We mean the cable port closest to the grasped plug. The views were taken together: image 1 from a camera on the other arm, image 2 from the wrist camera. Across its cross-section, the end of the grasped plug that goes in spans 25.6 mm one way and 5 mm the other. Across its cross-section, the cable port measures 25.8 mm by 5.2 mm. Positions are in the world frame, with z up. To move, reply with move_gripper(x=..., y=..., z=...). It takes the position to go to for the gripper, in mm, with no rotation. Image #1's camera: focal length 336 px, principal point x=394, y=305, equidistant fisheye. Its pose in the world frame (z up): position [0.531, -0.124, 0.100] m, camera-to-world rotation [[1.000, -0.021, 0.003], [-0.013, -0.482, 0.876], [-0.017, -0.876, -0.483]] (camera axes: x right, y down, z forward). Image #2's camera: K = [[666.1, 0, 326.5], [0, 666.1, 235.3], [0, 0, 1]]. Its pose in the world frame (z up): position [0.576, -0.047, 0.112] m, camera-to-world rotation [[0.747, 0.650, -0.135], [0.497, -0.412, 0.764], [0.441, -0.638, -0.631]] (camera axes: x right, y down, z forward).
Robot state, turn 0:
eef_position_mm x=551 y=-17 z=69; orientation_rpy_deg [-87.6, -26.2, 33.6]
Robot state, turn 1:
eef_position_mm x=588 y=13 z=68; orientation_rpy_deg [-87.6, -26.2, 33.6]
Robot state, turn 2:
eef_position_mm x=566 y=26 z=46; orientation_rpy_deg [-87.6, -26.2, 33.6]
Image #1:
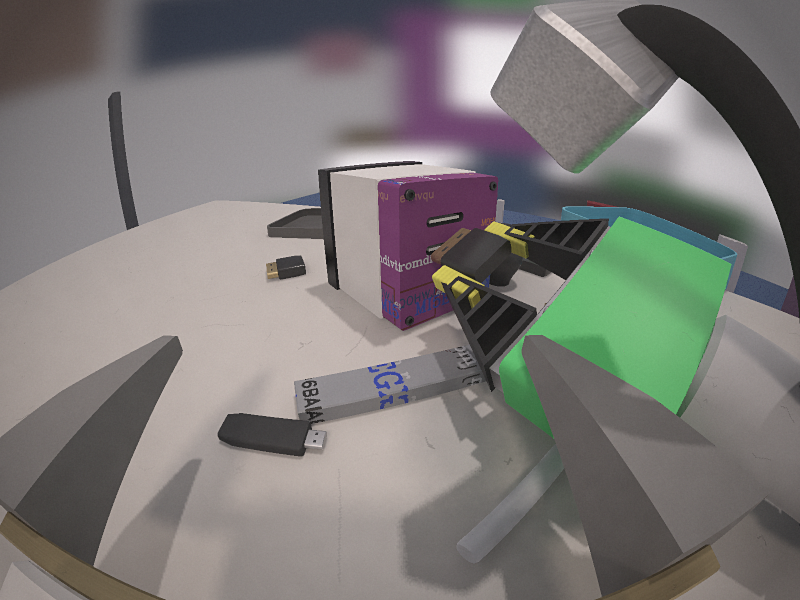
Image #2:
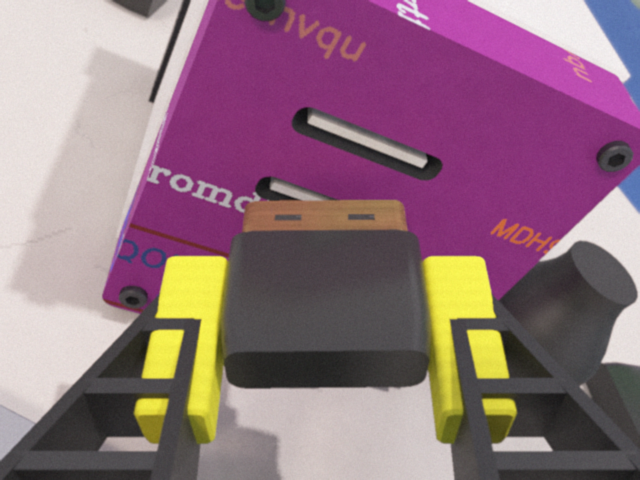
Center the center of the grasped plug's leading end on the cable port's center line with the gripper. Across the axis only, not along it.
move_gripper(x=568, y=27, z=43)

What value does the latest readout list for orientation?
[-87.6, -26.2, 33.6]

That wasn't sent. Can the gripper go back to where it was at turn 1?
move_gripper(x=588, y=13, z=68)
